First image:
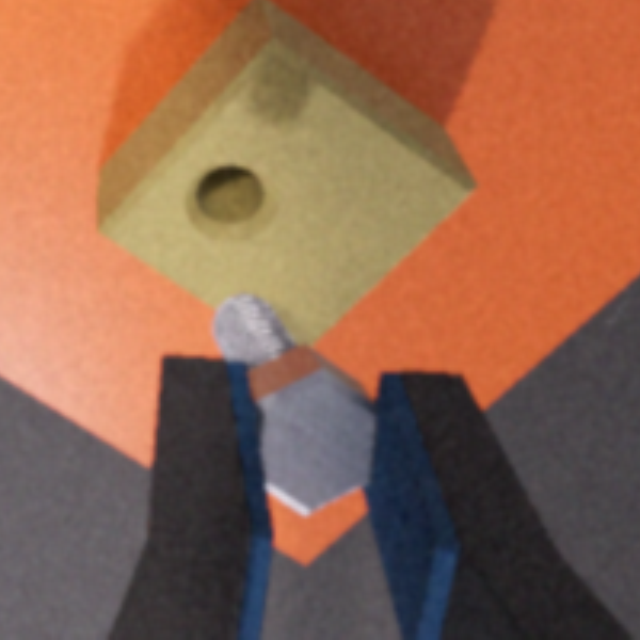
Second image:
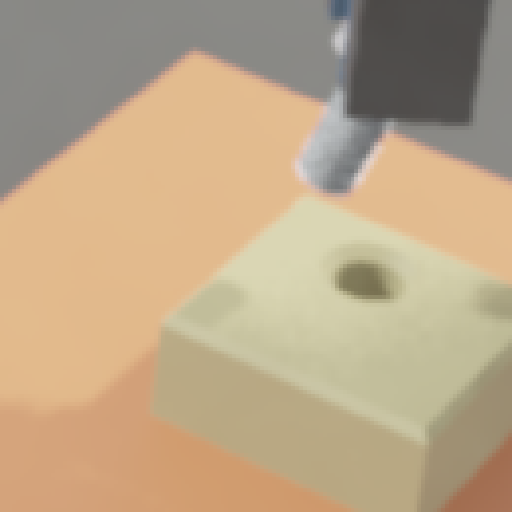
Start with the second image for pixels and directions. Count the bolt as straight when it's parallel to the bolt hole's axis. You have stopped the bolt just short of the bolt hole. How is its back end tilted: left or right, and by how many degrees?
Right, 17°

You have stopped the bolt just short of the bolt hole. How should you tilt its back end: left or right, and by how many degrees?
Left, 17°

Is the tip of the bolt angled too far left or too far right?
Too far left

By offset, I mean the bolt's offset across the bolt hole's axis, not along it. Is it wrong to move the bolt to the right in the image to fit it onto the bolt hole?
No

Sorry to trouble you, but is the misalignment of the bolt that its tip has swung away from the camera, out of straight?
Yes

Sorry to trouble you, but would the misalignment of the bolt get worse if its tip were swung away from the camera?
Yes

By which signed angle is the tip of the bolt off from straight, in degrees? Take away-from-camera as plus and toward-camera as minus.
+5°

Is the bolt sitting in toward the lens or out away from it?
in
